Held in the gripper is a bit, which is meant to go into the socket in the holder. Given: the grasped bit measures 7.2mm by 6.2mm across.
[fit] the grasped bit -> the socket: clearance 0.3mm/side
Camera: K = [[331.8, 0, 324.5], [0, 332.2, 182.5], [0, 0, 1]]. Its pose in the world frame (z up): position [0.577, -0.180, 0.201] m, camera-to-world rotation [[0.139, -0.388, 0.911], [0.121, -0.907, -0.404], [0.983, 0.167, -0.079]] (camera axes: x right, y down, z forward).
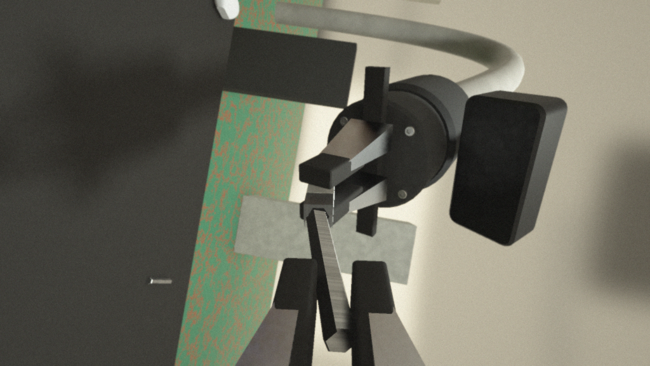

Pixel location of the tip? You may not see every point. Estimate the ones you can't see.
[316, 218]
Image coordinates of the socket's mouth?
[318, 216]
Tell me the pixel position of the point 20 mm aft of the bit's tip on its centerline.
[324, 257]
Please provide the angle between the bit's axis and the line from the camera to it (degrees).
31.4
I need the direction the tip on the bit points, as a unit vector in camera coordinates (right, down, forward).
[-0.12, -0.42, 0.90]
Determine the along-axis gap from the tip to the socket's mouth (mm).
11.8
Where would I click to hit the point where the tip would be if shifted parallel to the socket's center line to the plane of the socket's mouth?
[319, 201]
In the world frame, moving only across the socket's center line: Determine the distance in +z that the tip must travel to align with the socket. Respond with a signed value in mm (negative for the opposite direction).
0.4
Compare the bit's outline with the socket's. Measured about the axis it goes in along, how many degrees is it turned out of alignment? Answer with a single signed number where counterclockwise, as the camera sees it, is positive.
-13.4 degrees
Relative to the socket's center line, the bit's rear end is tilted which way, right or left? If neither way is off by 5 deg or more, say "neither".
Right
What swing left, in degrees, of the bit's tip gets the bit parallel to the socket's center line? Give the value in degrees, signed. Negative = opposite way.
-9.7
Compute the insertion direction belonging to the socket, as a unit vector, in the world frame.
[1.00, 0.00, -0.10]
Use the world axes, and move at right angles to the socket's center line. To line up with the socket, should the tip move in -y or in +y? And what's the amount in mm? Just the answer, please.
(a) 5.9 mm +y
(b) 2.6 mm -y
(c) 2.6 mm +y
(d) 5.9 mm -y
d
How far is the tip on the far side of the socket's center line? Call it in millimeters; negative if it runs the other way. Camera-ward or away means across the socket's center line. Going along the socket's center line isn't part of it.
-5.9
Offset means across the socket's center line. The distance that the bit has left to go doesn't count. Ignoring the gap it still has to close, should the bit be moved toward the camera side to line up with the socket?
No
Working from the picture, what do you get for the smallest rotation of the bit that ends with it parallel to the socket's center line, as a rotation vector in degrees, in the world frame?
[0, -10, 0]
